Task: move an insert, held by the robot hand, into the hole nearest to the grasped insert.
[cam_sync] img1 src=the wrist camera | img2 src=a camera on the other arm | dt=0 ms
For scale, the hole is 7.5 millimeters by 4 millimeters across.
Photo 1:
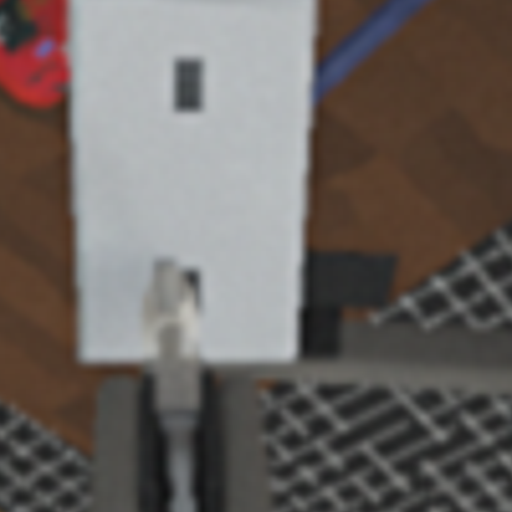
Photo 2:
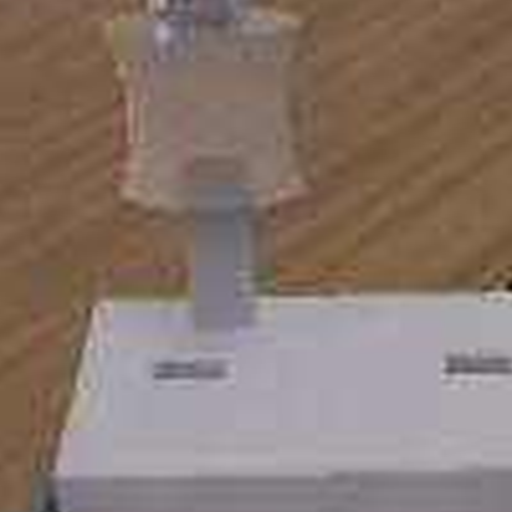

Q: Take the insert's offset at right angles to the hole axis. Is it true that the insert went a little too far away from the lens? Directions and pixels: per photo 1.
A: No
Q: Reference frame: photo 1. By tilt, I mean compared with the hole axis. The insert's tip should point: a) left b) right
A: b
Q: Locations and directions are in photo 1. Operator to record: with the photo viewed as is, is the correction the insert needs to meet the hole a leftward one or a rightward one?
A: Rightward
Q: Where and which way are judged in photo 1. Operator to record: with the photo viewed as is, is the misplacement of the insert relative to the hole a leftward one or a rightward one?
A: Leftward
